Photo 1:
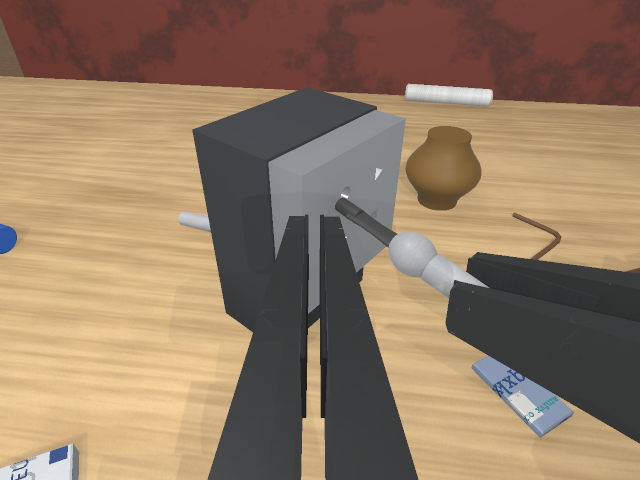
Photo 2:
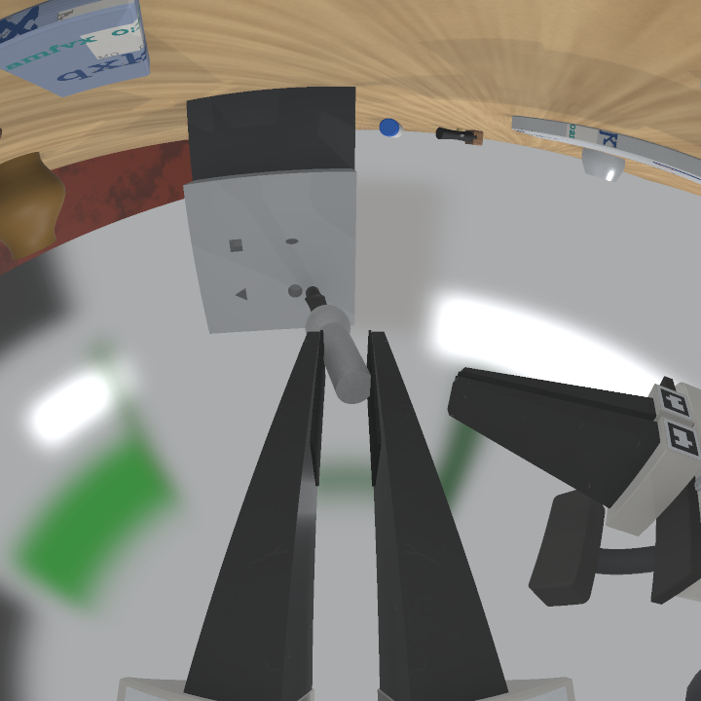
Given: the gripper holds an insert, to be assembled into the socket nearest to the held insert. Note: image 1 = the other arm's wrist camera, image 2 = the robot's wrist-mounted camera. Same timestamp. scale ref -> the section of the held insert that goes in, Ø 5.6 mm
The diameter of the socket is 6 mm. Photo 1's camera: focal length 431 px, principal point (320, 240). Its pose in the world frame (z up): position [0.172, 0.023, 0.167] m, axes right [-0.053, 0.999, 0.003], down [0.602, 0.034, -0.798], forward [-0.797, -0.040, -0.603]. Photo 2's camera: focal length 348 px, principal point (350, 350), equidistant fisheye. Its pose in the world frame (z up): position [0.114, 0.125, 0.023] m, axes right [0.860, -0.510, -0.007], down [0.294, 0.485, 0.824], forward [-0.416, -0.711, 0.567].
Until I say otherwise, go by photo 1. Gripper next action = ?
Swing the insert's tail end 9.3° toward the top of the picture and 2.7° further from the camera, pivoting on its leading end. Shift the insert 4.3 mm toward the top of the picture and 5.5 mm further from the camera. Then push it straight in.
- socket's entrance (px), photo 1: (345, 193)
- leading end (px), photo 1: (340, 203)
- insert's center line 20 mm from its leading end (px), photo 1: (380, 232)
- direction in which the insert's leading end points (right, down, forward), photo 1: [-0.67, -0.52, 0.52]
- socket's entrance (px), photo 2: (295, 291)
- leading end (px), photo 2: (312, 292)
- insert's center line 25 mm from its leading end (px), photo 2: (322, 316)
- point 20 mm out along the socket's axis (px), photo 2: (293, 314)
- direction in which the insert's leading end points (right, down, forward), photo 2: [-0.24, -0.47, 0.85]
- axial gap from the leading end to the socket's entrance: 2.7 mm
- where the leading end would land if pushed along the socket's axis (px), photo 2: (312, 289)
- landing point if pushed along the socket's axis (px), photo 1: (334, 201)
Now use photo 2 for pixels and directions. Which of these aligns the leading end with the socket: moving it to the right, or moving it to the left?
left
